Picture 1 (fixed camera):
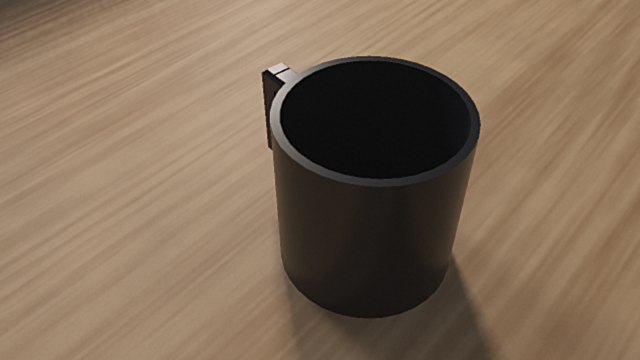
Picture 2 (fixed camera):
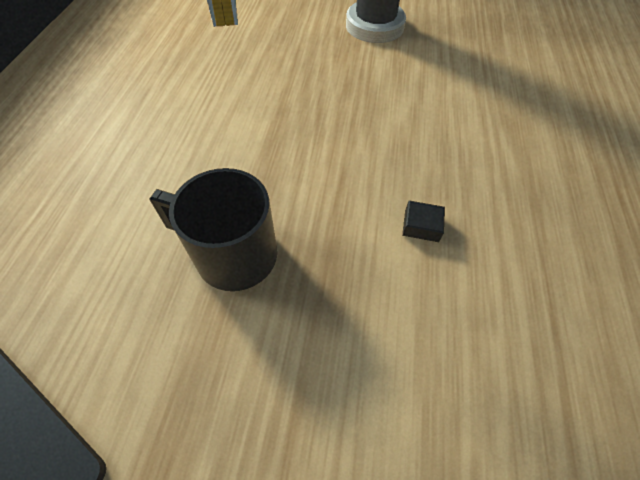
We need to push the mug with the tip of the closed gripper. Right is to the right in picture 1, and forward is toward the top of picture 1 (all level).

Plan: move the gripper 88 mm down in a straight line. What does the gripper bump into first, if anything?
Nothing
